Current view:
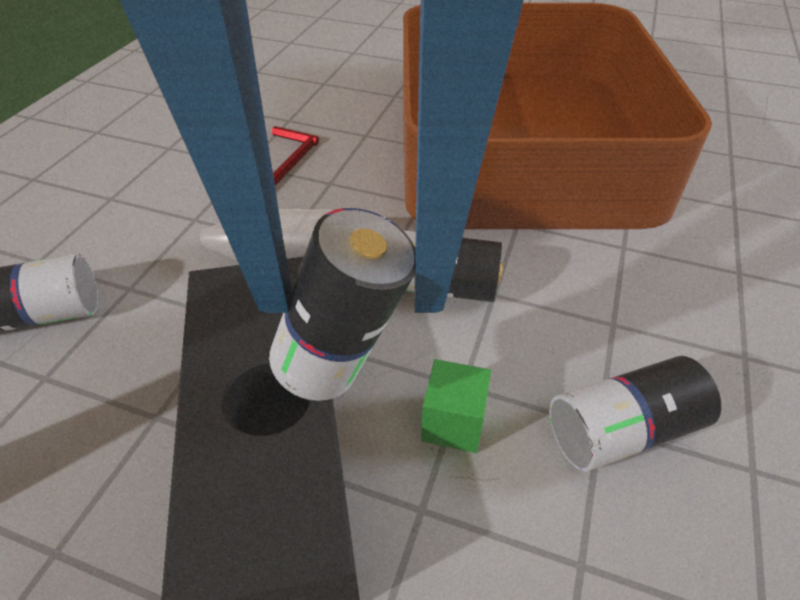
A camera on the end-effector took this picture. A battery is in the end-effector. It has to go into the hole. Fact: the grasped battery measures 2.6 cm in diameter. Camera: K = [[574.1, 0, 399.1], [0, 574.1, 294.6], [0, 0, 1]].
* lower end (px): (313, 361)
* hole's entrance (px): (267, 396)
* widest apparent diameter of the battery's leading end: 89 px
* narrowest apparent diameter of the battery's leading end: 72 px
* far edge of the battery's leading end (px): (306, 326)
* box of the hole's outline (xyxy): [224, 361, 310, 434]
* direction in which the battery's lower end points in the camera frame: [-0.36, 0.63, 0.69]
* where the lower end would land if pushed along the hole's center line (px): (320, 397)
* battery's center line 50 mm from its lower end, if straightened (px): (290, 231)
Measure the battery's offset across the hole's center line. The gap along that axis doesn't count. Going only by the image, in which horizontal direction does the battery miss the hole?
Rightward
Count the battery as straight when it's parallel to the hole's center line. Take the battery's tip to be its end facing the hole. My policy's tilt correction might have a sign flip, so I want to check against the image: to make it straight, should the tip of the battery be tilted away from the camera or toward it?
The tip should be tilted toward the camera.
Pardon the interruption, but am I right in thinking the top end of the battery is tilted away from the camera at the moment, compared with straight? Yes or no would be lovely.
No
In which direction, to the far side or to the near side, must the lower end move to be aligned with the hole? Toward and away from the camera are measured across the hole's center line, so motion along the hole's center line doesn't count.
far side
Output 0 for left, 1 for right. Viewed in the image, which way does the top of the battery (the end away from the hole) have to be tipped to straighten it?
0
